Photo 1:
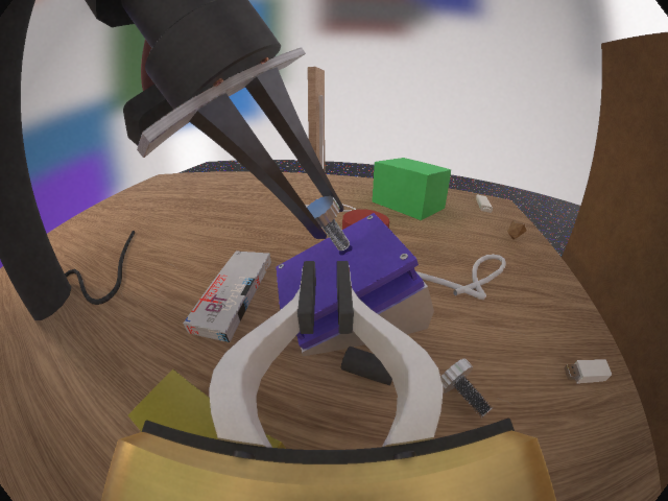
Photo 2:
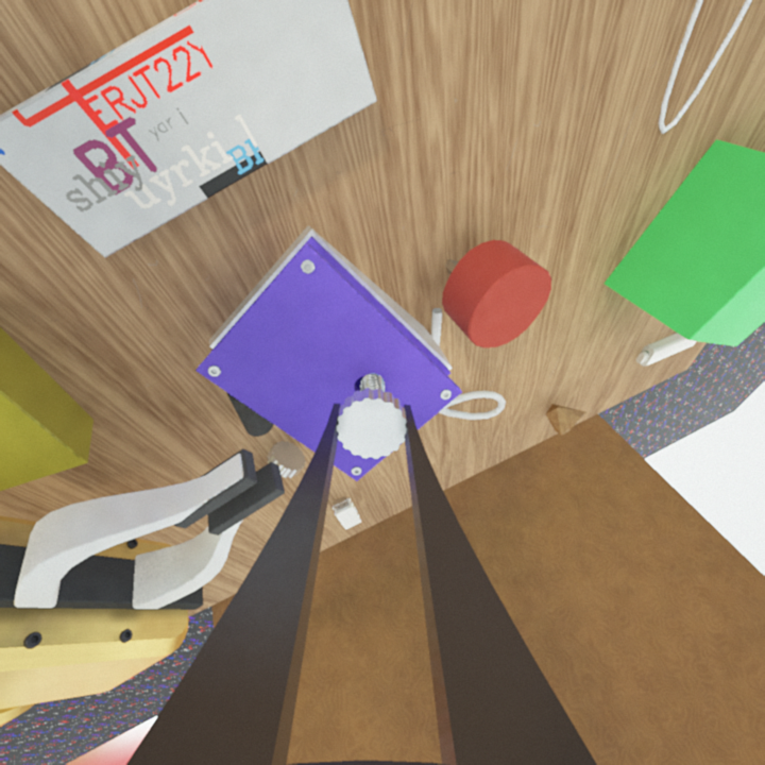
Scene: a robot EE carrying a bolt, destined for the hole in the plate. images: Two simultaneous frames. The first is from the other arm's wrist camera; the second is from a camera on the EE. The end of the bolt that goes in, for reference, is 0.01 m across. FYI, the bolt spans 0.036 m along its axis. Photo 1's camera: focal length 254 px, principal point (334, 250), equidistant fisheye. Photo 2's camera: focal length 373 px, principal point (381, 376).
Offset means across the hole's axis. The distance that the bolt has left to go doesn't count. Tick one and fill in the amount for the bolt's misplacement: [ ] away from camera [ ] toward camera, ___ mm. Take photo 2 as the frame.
Toward camera, 1.9 mm
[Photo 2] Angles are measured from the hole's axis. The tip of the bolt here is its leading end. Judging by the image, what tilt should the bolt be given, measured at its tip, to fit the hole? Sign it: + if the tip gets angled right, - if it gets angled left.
-4°
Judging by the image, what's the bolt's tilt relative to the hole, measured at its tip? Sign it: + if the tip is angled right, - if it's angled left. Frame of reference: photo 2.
4°
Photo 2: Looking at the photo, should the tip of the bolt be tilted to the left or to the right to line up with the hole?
To the left.
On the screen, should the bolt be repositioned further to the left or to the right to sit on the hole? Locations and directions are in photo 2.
It should be repositioned further to the left.
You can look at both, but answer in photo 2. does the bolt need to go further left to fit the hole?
yes
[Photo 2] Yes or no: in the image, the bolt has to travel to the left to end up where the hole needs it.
Yes
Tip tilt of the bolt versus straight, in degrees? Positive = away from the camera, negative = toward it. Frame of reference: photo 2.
+3°
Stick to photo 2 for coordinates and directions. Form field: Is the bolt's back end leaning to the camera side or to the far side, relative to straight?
The back end leans 3° to the camera side.
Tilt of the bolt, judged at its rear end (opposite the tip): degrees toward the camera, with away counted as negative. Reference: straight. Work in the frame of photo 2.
3°
